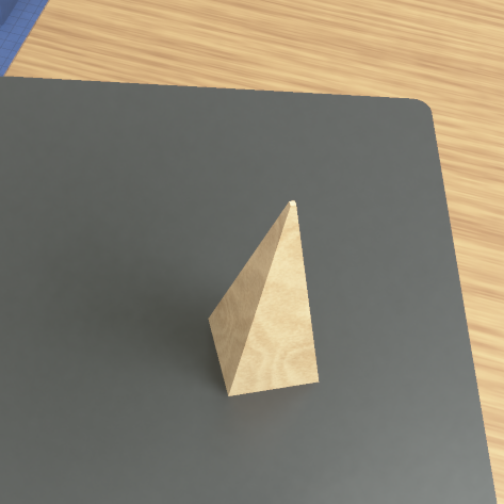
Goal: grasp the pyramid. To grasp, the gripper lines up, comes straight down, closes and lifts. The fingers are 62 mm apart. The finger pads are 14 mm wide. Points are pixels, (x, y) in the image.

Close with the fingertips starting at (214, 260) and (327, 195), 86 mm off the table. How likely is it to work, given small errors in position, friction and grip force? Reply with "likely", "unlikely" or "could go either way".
could go either way
